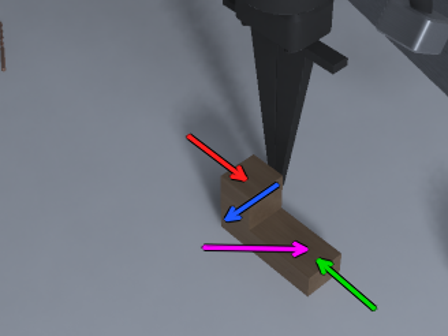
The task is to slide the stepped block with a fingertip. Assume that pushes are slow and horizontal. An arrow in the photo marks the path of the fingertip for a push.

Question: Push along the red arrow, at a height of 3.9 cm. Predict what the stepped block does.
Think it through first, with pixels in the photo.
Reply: The push goes from [189, 136] to [244, 178].
In the photo, it goes mostly right.
The center of mass is at [269, 222]. Projected to the push's height, it's at [270, 197].
The push's line passes through the center of mass.
Pushing right, through the center of mass, slides it with almost no turn.
Answer: It slides along with almost no turn.
